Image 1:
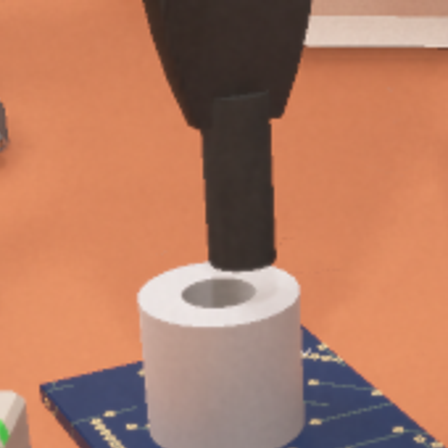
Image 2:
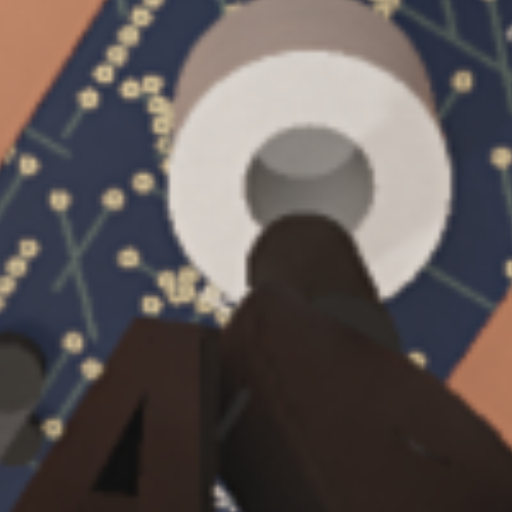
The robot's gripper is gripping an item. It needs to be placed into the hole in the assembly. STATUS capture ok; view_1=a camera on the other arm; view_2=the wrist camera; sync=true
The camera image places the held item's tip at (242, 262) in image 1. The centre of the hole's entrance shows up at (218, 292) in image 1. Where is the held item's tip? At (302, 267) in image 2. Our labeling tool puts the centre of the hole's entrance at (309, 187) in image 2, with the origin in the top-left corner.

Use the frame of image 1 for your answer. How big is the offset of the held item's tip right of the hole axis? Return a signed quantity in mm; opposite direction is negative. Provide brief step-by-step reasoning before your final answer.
Tip at (242, 262), hole at (218, 292)
Gap along the axis ≈ 4.5 mm
Pushed straight in, it lands at (244, 300)
Its miss has a component of 25.4 px right
Scale that way ≈ 8.98 px/mm
Offset = 25.4 / 8.98 = 2.8 mm
Answer: 2.8
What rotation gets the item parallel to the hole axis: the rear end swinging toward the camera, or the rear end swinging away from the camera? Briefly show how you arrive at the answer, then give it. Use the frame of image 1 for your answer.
Tip at (242, 262)
20 mm back along its center line: (233, 74)
If it were straight, that would be at (232, 79)
The difference has a component of 6.2 px away from the camera
At about 2.98 px/mm, that's 6.2 / 2.98 = 2.1 mm
Its rear end leans asin(2.1 / 20) = 6° that way, so its tip points toward the camera
Answer: Toward
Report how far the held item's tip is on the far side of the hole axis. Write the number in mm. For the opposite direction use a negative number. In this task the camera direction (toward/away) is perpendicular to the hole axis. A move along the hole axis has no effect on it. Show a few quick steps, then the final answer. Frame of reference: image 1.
Image 1: tip at (242, 262), hole at (218, 292)
Image 2: tip at (302, 267), hole at (309, 187)
Let g be the gap along the axis, d the offset away from image 1's camera, and s the offset to the right in image 1
s ≈ 2.8 mm
In image 1 it looks 3.1 mm out along the axis: 0.92 g + 0.39 d = 3.1
In image 2 it looks -0.8 mm across the axis (right is positive): 0.86 d + 0.52 s = -0.8
Solving: g = 4.5 mm, d = -2.6 mm
Answer: -2.6
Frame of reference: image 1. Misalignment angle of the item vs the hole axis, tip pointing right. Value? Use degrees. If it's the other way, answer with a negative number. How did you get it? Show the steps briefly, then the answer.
Tip at (242, 262)
20 mm back along its center line: (233, 74)
If it were straight, that would be at (232, 79)
The difference has a component of 0.5 px right
At about 9.61 px/mm, that's 0.5 / 9.61 = 0.1 mm
Its rear end leans asin(0.1 / 20) = 0° that way
Answer: 0
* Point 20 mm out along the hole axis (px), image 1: (207, 115)
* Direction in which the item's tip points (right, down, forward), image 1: [0.06, 0.87, 0.49]
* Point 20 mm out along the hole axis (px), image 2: (317, 295)
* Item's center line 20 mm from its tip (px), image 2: (341, 368)
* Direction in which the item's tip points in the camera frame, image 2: [-0.08, -0.19, 0.98]
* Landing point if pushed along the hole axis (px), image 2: (301, 243)
